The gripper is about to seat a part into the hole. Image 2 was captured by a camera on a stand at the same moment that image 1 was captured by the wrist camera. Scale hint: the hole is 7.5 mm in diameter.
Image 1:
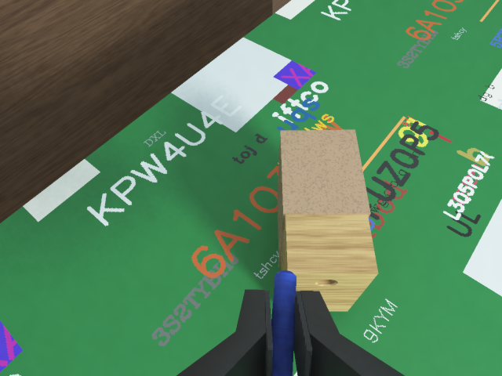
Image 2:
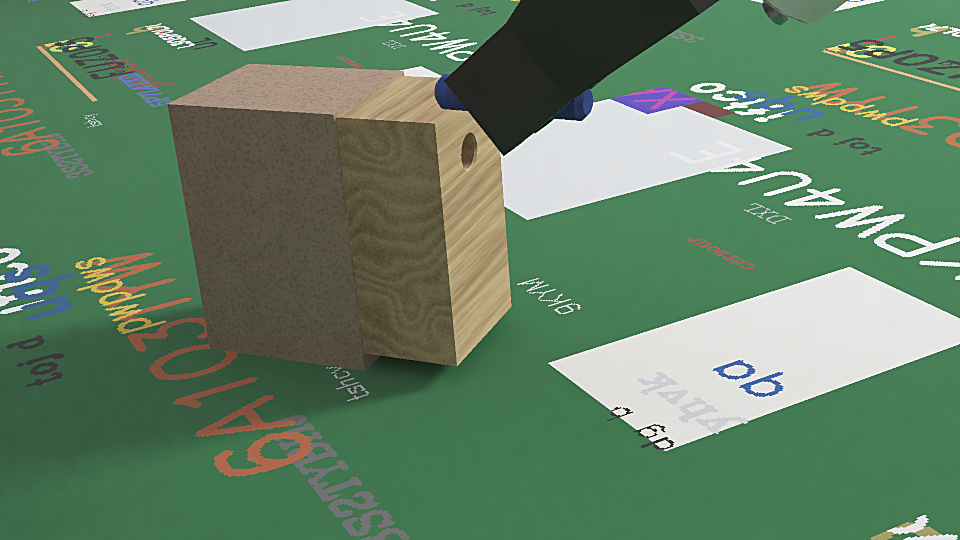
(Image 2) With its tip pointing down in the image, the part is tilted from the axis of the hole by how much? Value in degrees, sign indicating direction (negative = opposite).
-1
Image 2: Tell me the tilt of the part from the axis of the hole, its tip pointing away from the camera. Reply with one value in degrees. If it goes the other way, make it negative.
5
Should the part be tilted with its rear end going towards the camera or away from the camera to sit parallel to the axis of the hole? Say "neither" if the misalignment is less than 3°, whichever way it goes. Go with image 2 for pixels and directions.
away
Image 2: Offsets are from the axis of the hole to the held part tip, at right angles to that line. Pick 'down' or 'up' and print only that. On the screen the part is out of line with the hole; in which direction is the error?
up
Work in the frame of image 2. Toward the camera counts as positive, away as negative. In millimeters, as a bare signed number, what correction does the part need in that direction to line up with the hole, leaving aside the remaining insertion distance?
-21.6
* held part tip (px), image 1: [285, 272]
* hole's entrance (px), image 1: [326, 283]
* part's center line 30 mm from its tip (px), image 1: [280, 372]
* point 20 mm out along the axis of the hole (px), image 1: [331, 339]
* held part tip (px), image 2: [440, 90]
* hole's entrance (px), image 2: [469, 151]
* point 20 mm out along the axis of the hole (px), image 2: [554, 158]
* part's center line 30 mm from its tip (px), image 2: [574, 101]
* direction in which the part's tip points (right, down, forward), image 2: [-0.87, -0.13, 0.47]
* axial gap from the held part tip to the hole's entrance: 0.24 cm
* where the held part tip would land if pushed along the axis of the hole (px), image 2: [429, 90]
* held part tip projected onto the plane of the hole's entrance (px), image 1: [285, 265]
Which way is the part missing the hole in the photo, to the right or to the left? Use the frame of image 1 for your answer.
It's missing it to the left.
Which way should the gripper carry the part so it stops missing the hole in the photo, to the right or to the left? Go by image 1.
It should carry it to the right.
